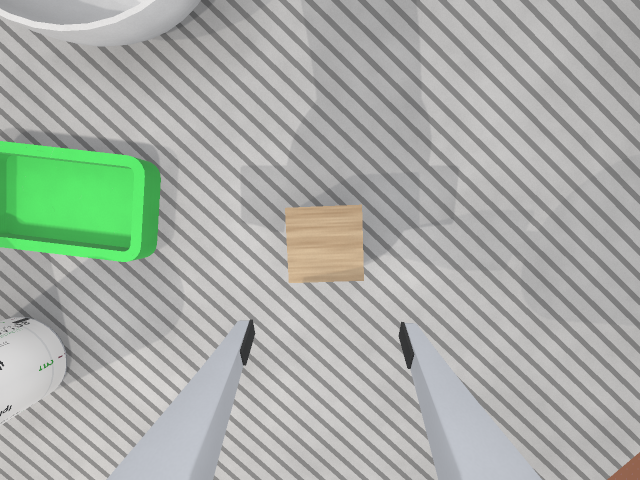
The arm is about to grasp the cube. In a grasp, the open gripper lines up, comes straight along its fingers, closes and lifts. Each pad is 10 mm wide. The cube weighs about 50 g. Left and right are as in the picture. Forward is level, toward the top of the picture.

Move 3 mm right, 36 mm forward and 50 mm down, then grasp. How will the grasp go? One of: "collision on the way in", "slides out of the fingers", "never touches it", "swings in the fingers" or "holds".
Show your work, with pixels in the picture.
Open fingertips: [278, 243] and [386, 243]
Their height above the table: 20 mm
Way in: clear.
The fingers overlap it by 28 mm from their tips.
Width at the pads: 43 mm
Once gripped, the pads press on it head-on.
Weight: about 50 g
Center of mass: [325, 241]
The pads can hold that.
Answer: holds
